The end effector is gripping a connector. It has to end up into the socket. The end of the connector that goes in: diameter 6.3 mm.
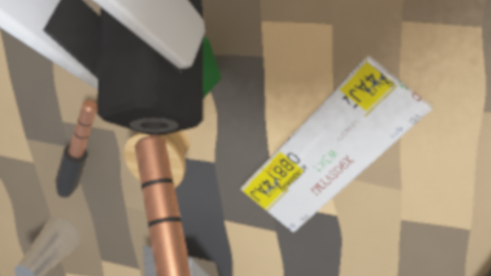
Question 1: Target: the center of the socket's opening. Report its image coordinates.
(154, 125)
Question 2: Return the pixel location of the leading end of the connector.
(149, 138)
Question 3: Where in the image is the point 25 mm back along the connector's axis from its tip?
(171, 264)
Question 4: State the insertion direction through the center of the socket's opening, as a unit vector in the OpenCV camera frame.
[0.01, -0.95, 0.32]
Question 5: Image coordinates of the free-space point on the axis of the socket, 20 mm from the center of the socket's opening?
(153, 209)
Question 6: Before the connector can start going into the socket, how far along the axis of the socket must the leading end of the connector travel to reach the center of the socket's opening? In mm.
11 mm
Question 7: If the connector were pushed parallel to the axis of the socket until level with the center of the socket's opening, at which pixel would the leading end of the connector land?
(149, 85)
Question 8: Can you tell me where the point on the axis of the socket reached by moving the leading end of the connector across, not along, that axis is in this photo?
(153, 171)
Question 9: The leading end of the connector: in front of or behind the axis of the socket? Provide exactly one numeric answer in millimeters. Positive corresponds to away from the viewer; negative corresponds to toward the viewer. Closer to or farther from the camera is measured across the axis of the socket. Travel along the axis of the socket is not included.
-28
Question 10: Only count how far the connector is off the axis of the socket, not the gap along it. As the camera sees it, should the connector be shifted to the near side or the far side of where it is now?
the far side
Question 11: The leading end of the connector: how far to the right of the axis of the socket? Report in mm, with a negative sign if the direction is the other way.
-1
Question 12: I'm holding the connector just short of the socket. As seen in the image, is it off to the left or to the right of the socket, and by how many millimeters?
To the left, 1 mm
